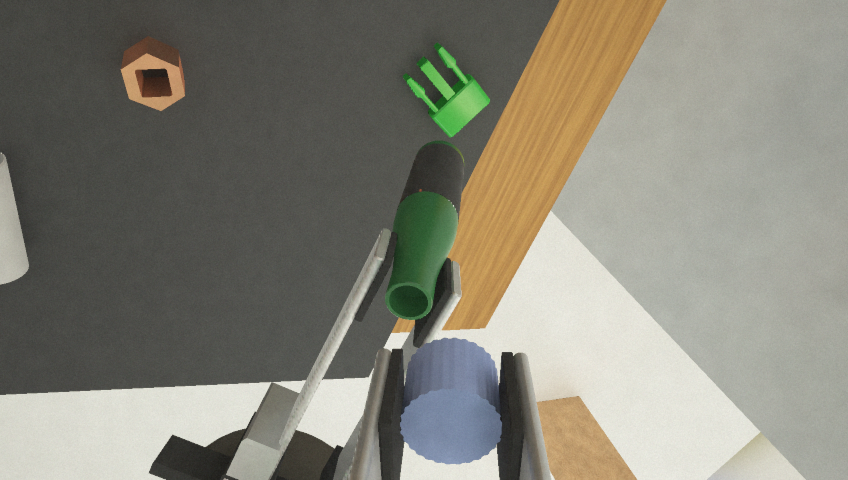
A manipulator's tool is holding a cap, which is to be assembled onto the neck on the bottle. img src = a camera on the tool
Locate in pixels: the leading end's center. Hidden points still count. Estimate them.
[451, 374]
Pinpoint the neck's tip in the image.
[408, 301]
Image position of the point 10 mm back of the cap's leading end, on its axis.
[451, 406]
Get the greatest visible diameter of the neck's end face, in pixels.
48 px
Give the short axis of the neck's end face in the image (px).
38 px
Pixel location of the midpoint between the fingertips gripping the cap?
[451, 392]
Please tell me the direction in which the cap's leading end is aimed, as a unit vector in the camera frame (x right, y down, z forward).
[0.06, -0.44, 0.90]
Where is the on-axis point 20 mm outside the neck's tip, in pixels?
[396, 352]
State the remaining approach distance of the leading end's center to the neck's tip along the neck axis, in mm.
25 mm
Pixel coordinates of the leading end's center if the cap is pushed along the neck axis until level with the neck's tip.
[457, 307]
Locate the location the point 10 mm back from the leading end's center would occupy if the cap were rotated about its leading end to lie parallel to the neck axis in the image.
[448, 408]
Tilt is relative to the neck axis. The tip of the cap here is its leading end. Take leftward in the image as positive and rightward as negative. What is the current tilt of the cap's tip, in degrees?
2°
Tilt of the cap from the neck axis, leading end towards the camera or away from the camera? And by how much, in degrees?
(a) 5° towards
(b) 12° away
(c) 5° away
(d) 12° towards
c
